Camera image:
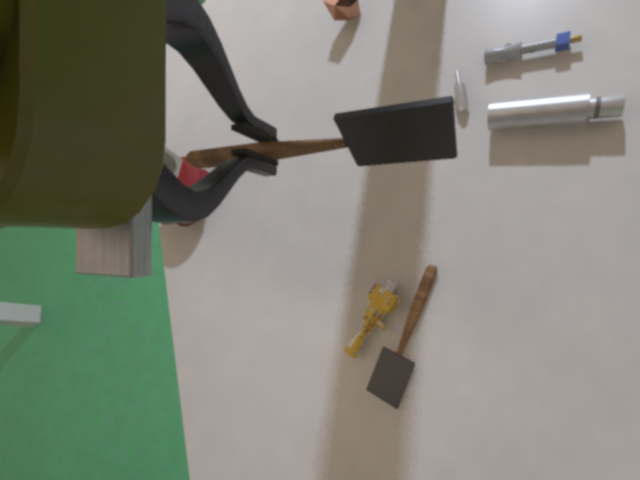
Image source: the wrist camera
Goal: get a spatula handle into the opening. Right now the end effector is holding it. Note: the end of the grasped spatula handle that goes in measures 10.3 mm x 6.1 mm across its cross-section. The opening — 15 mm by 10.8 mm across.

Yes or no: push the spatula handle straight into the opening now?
No. Twist the spatula handle 3.3° counterclockwise, as seen from its rear end. Then slide it straight in.

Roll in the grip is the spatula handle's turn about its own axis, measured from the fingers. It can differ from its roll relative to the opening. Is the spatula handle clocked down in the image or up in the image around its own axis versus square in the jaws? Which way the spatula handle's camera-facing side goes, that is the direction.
up
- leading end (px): [189, 160]
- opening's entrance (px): [165, 162]
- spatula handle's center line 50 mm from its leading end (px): [277, 150]
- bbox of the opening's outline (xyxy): [152, 149, 176, 175]
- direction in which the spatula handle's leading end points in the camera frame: [-0.91, -0.01, 0.41]
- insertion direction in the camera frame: [-0.91, -0.01, 0.41]
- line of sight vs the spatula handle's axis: 46.3°
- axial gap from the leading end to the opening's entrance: 16.0 mm
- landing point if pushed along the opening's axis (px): [165, 163]
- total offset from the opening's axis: 0.5 mm
